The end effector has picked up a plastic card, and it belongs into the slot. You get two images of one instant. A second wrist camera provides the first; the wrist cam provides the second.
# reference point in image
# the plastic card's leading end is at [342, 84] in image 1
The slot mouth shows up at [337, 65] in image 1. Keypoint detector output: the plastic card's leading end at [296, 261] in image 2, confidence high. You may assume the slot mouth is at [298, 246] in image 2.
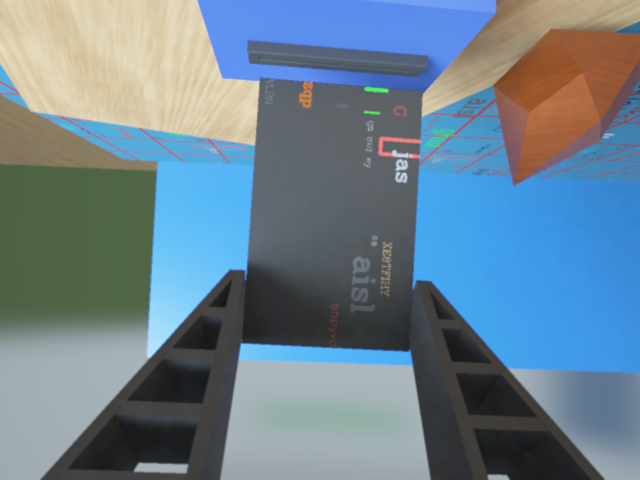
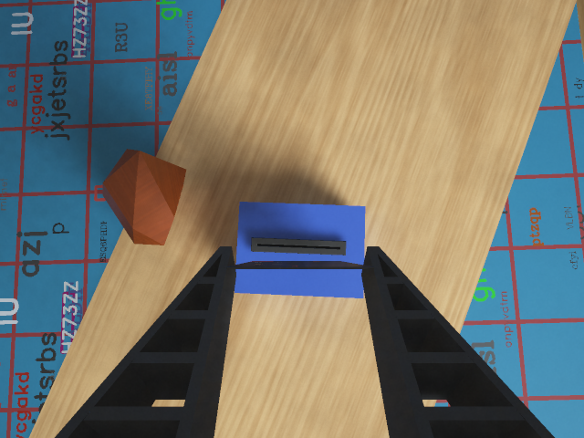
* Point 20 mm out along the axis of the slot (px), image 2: [298, 245]
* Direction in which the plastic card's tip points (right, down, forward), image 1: [0.06, -1.00, 0.04]
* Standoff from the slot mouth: 11 mm
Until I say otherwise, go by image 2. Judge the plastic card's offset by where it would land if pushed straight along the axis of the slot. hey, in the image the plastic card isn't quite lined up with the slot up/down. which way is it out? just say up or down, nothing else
down
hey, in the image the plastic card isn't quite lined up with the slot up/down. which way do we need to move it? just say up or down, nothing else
up
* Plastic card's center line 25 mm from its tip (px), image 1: [337, 159]
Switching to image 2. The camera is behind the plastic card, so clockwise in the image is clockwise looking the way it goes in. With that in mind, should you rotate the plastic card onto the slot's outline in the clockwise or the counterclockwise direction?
Rotate it in the clockwise direction.
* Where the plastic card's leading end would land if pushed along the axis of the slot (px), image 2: [296, 261]
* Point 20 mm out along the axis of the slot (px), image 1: [335, 121]
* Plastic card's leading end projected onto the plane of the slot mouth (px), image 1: [343, 52]
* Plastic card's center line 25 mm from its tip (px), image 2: [297, 262]
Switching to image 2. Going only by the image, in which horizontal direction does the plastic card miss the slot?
Leftward
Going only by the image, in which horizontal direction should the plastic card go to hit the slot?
Rightward
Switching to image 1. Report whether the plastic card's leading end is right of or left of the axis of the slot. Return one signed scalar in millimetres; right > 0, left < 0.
2
